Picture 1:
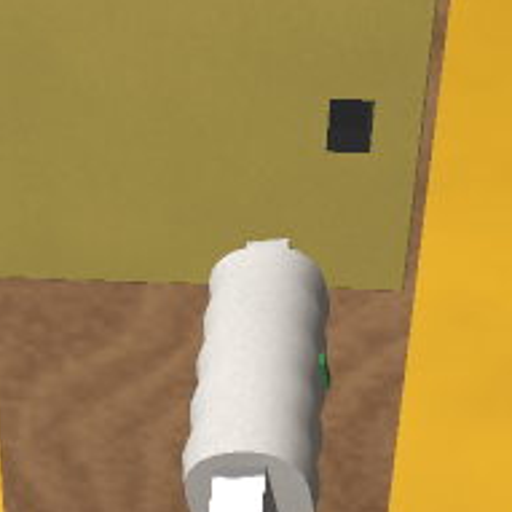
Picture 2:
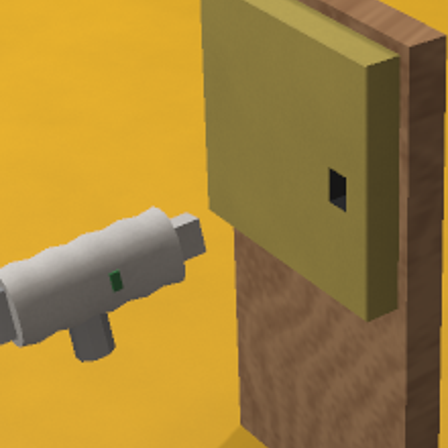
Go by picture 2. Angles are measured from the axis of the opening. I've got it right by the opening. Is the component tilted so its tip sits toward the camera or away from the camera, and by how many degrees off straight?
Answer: Tip toward the camera, 6.1°
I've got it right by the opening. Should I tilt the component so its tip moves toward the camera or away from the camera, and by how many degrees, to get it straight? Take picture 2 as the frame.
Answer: Tip away from the camera, 6.1°
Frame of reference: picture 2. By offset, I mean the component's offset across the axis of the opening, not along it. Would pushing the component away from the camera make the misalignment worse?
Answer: Yes
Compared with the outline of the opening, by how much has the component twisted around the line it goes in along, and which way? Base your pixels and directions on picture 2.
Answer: Anticlockwise, 12.2°.
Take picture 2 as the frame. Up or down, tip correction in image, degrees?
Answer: Down 1.9°
